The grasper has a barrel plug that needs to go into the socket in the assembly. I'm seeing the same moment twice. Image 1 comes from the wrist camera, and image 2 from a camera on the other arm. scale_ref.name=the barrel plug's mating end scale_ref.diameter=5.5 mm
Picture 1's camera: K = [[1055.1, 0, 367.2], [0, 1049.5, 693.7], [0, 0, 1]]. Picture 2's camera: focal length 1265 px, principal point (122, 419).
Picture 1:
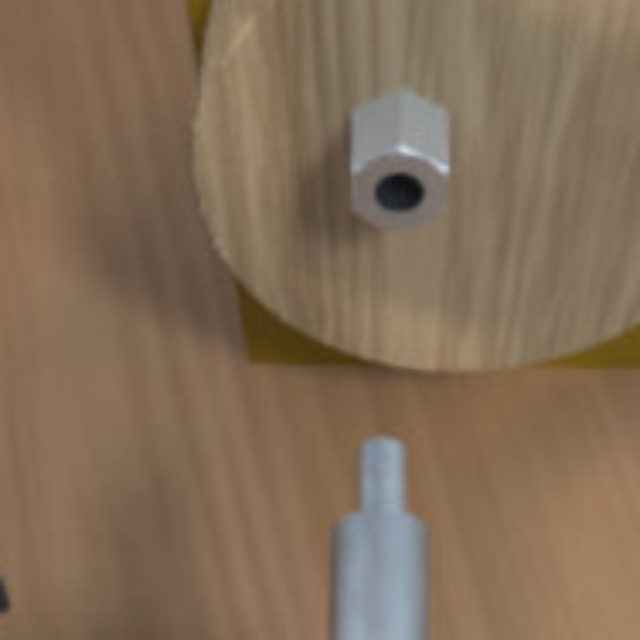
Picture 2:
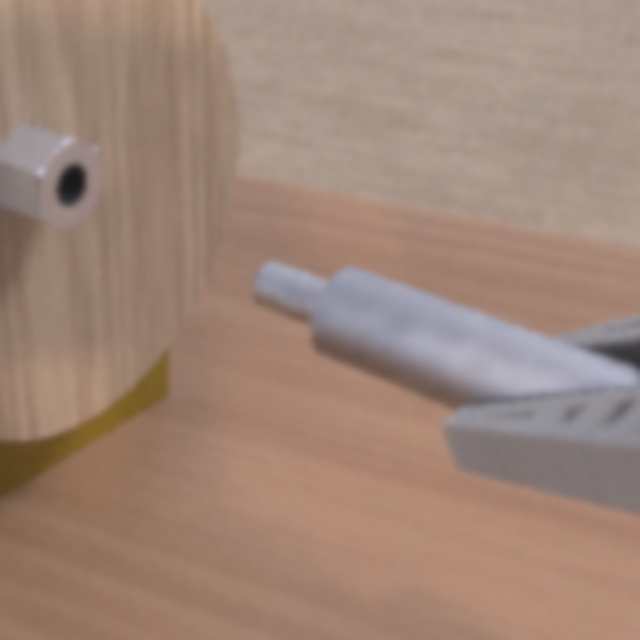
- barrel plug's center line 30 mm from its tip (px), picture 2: (487, 369)
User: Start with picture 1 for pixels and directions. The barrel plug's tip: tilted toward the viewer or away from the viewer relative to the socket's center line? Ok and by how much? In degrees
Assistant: 0°
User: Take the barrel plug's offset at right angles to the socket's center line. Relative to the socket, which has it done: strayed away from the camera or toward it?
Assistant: away
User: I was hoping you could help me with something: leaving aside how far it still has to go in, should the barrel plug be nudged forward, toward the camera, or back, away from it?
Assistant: forward
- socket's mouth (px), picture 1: (399, 192)
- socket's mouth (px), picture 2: (71, 185)
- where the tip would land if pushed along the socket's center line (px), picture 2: (63, 204)
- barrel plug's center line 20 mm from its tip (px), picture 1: (379, 609)
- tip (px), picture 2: (262, 282)
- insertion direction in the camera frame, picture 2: [-0.72, -0.37, 0.59]
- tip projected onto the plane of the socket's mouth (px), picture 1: (385, 207)
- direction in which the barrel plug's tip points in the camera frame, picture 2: [-0.72, -0.37, 0.59]
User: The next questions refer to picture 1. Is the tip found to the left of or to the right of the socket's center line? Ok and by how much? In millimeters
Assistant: left, 2 mm
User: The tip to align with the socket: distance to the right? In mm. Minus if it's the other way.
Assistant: +2
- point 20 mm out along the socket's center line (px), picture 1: (397, 329)
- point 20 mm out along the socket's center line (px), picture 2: (183, 226)
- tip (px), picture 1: (381, 446)
